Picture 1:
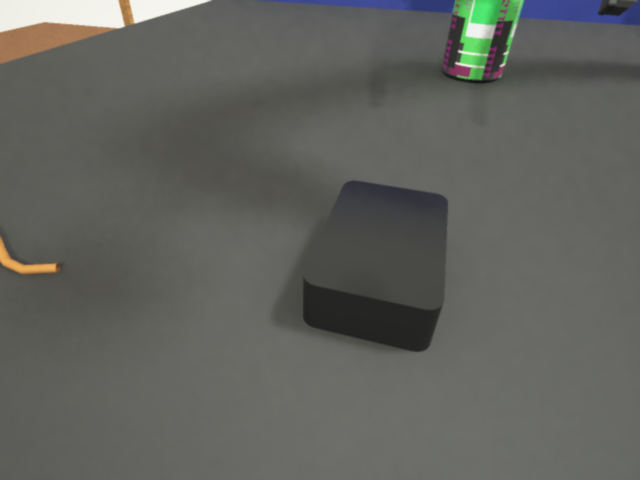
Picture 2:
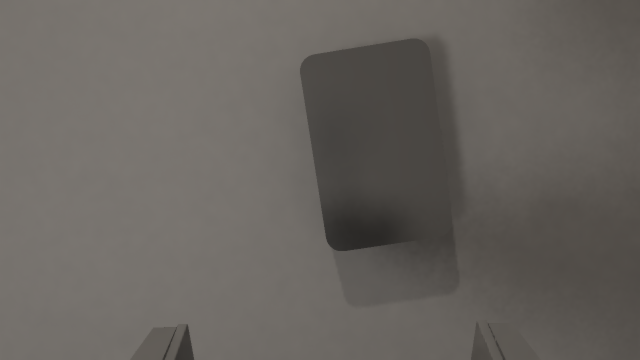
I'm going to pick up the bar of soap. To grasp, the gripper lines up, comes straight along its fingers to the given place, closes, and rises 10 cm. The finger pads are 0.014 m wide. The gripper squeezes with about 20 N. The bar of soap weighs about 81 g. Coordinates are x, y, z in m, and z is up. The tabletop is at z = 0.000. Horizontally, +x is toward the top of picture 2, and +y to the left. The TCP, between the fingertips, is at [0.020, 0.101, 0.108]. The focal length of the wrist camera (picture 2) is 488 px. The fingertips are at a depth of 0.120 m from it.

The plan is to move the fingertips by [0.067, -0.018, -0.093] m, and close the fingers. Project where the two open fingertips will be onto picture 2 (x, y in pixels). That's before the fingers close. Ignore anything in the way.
[291, 98] and [455, 94]

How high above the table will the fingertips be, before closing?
0.015 m

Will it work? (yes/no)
yes
